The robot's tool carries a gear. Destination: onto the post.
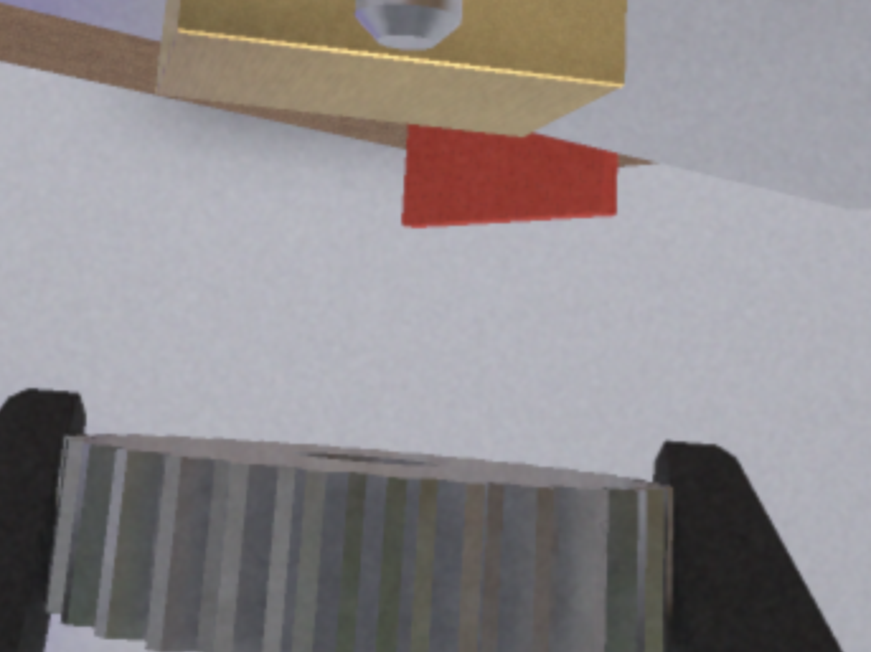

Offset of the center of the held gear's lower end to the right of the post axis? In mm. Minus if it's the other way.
-0.7

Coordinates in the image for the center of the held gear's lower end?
(366, 459)

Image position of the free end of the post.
(406, 42)

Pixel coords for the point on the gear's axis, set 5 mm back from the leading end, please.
(360, 541)

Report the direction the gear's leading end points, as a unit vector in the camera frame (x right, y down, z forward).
[0.08, -0.95, 0.29]

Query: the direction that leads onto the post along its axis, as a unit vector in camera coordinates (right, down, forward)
[0.08, -0.95, 0.29]

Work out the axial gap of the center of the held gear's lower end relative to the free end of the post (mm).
28.1

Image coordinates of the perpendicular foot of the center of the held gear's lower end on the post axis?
(377, 460)

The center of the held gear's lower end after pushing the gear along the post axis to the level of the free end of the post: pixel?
(396, 42)

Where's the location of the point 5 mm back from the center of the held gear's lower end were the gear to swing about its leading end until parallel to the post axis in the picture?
(360, 541)
